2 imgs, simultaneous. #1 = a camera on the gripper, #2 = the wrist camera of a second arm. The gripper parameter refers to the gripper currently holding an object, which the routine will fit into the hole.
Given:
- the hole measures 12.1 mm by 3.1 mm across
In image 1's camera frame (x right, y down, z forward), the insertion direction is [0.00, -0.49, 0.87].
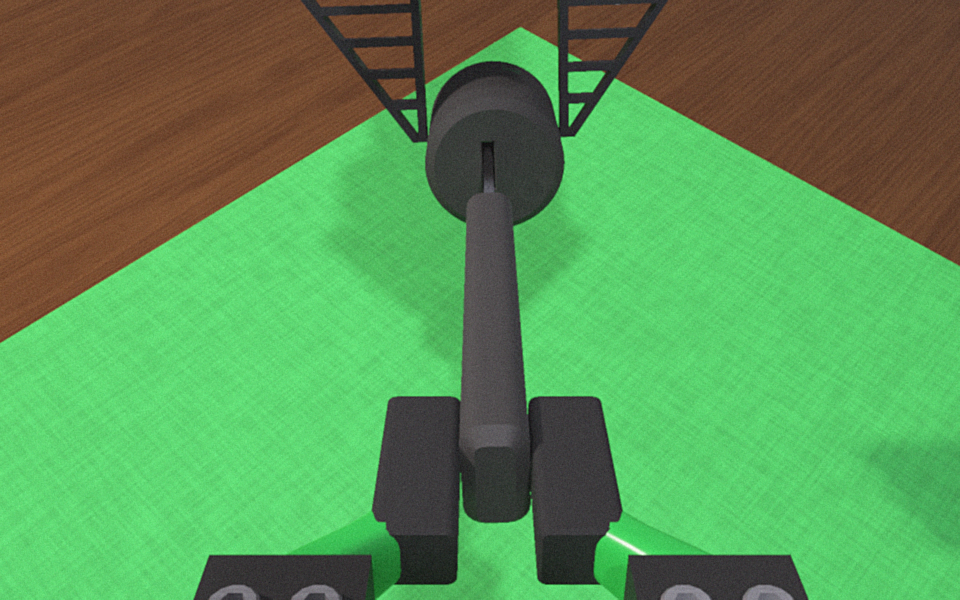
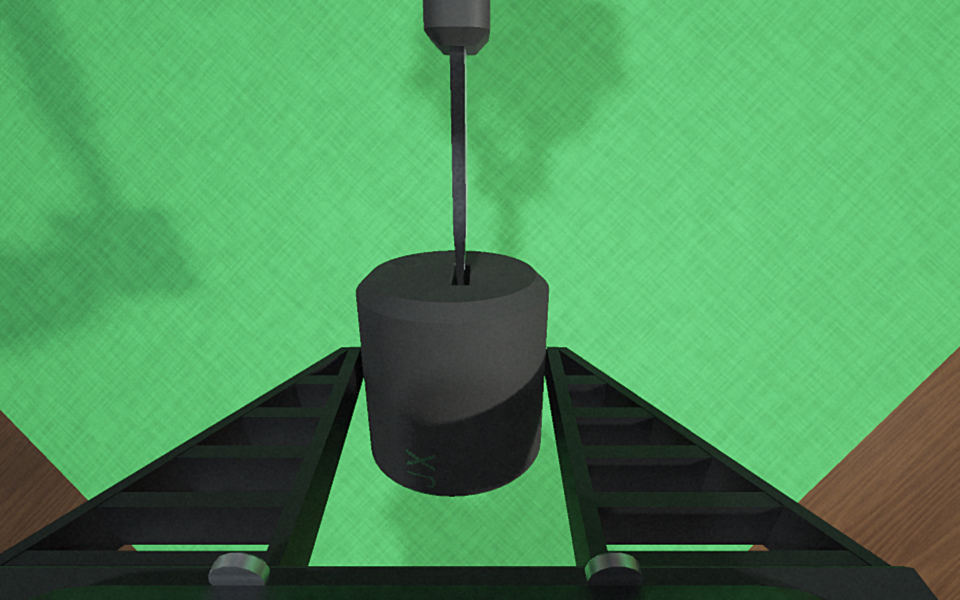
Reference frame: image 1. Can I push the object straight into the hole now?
Yes. It's lined up and straight, so guide it straight in.

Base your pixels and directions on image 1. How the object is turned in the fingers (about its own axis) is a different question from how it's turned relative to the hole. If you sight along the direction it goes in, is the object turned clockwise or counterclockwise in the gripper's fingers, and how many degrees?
Counterclockwise, 2 degrees

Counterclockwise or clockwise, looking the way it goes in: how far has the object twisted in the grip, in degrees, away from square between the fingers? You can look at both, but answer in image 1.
counterclockwise, 2 degrees
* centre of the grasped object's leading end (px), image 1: x=488, y=167
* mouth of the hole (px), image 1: x=488, y=165
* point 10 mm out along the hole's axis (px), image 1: x=488, y=181
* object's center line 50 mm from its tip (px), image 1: x=490, y=259
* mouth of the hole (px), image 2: x=461, y=273
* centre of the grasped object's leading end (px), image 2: x=461, y=268
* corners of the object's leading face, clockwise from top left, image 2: x=459, y=260, x=465, y=260, x=463, y=277, x=457, y=277
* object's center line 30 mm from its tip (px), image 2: x=459, y=84
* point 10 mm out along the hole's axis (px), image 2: x=460, y=217
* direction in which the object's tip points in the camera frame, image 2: [0.00, 0.93, 0.36]
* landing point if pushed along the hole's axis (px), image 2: x=461, y=273
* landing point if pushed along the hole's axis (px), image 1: x=488, y=166
